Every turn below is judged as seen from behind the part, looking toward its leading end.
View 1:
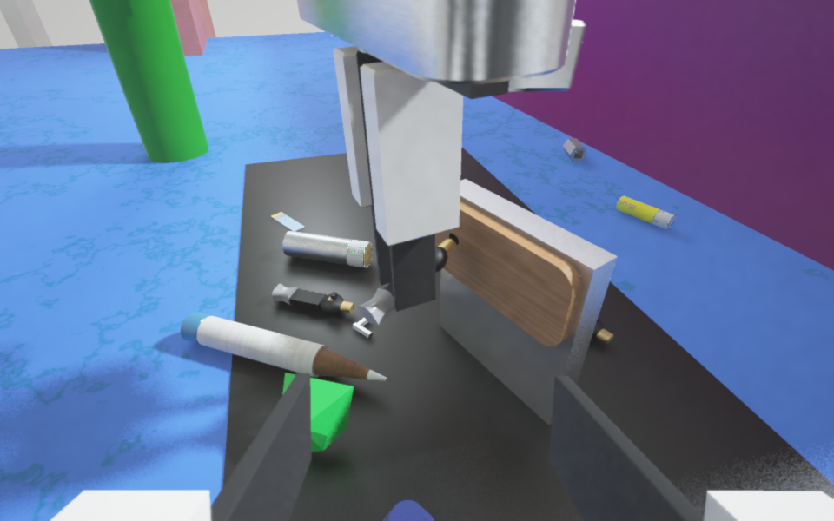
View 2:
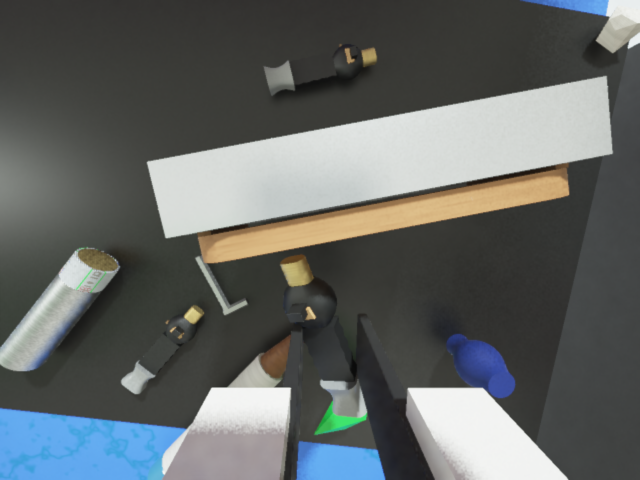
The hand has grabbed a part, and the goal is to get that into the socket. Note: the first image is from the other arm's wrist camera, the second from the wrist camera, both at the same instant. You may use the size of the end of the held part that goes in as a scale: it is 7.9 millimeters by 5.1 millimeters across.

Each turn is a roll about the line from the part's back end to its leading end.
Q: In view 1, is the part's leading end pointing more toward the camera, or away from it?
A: Away

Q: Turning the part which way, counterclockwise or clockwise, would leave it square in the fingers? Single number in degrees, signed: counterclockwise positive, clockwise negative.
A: -21
